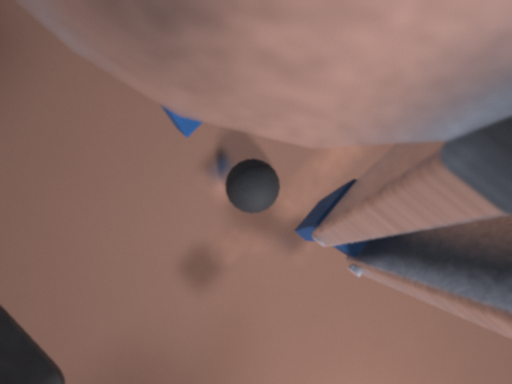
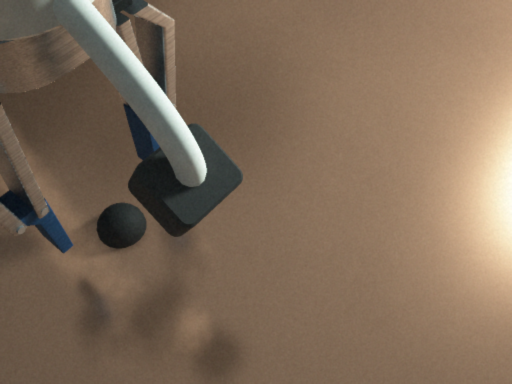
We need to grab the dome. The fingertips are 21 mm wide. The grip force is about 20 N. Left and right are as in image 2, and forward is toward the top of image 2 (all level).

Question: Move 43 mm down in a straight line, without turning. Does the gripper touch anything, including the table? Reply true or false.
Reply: true
